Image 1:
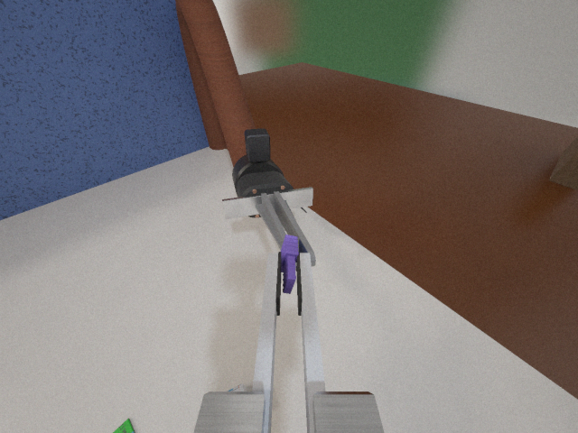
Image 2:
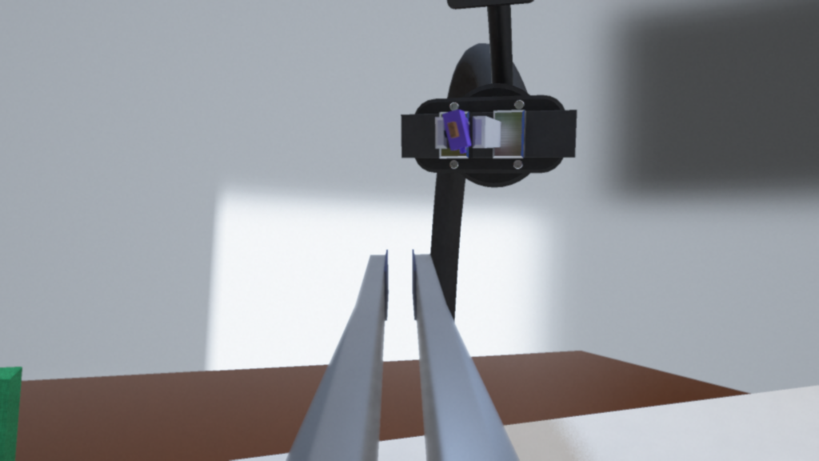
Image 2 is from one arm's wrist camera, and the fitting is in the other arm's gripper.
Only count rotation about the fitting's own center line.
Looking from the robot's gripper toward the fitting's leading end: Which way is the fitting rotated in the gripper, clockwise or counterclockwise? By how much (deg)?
clockwise, 14°
